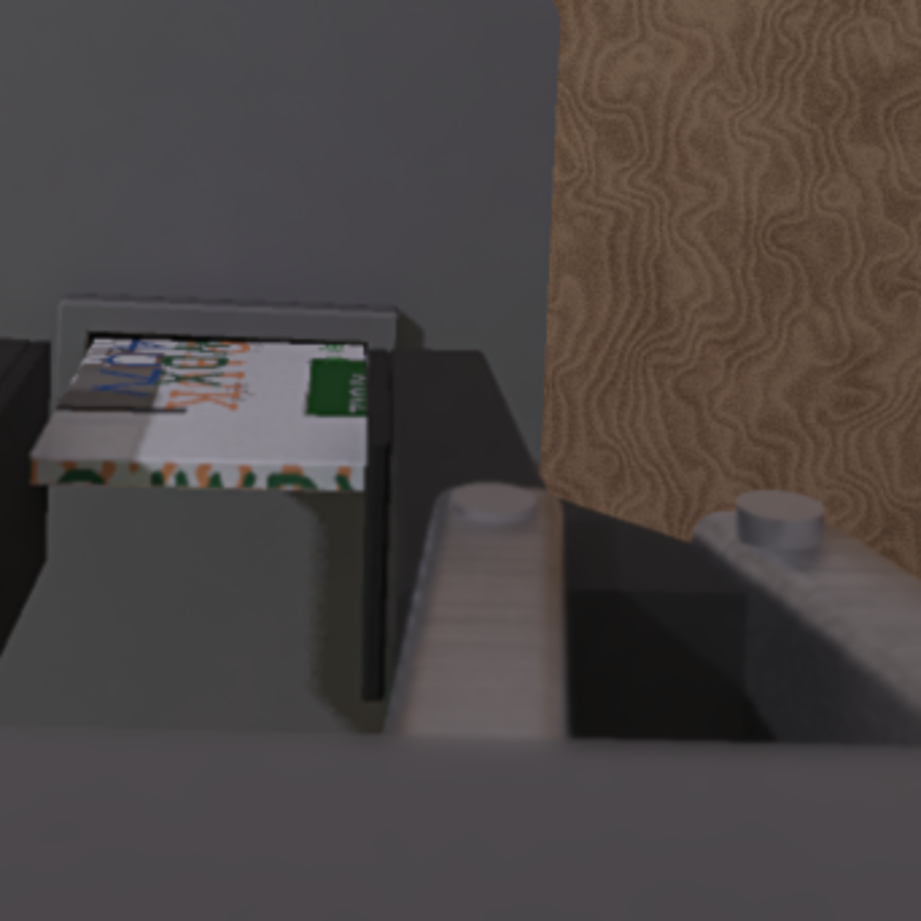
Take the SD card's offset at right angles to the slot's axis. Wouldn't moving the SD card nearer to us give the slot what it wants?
No
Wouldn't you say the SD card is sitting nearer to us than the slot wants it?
Yes
